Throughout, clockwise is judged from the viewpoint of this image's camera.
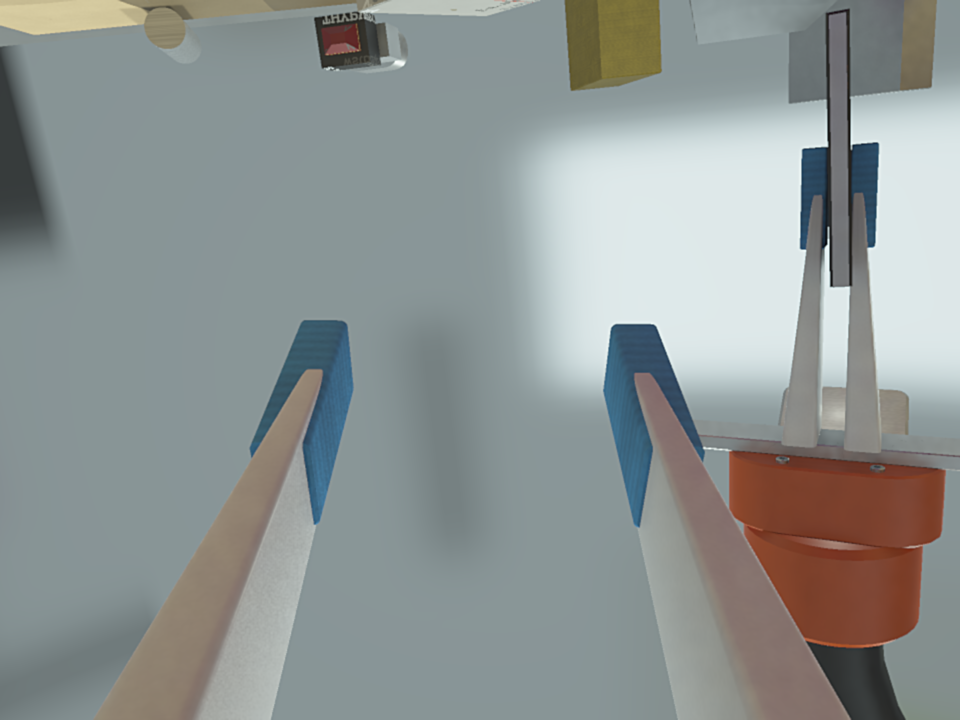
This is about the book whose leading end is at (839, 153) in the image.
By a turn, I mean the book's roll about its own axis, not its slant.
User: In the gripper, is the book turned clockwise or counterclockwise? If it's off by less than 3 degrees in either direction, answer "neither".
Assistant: neither

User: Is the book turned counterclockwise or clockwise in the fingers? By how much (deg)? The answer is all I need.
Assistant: counterclockwise, 2 degrees
